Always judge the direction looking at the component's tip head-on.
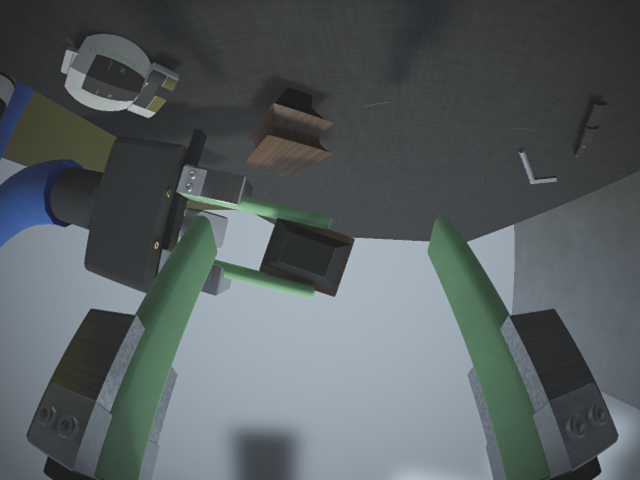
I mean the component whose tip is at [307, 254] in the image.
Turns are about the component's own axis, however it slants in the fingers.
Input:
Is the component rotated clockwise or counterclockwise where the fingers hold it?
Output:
Clockwise
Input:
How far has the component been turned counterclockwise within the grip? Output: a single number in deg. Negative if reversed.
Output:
-6
